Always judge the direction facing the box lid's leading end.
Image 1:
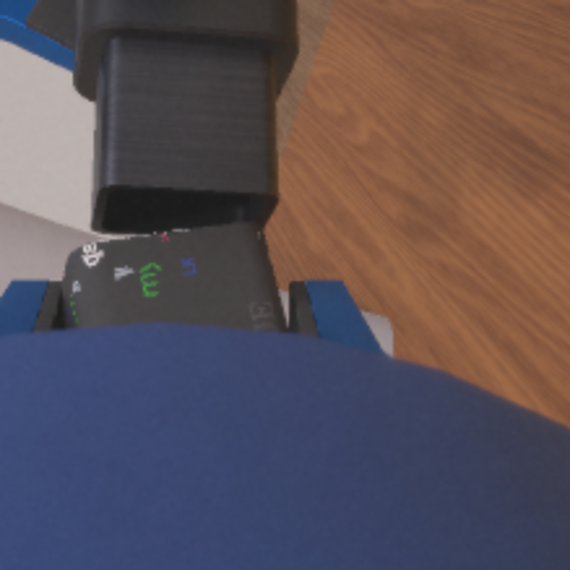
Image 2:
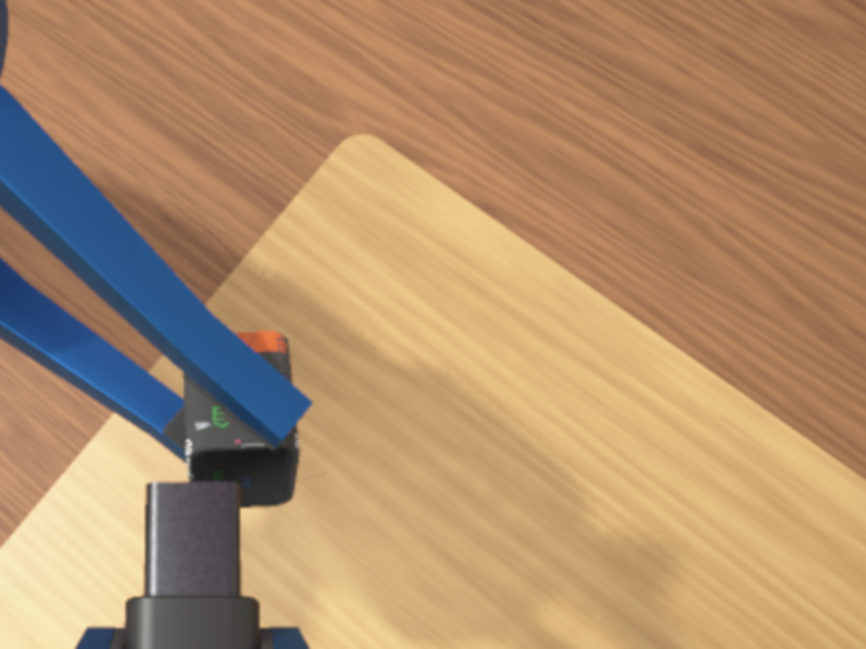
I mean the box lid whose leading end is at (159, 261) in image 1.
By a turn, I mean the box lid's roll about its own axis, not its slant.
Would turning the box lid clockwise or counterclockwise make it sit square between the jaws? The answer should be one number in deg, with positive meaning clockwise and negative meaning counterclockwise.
10

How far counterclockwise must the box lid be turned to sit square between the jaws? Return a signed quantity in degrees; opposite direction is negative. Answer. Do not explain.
-10
